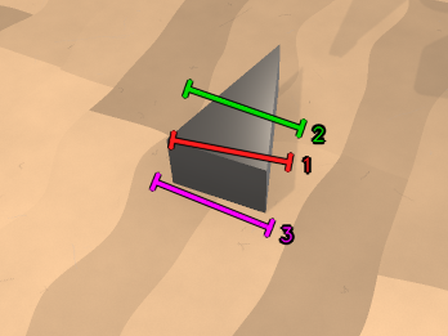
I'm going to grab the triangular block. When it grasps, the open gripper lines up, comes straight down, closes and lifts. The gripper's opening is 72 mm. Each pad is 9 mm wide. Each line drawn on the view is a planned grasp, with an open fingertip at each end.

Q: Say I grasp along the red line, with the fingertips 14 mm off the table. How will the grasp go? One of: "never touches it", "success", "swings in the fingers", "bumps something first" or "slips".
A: success
